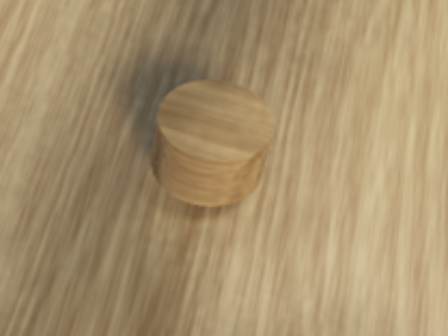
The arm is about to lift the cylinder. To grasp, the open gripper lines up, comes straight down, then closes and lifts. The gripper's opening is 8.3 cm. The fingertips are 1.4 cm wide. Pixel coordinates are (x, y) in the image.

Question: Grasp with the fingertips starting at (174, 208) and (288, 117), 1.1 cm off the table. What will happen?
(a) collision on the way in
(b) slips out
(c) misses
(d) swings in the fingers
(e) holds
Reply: e
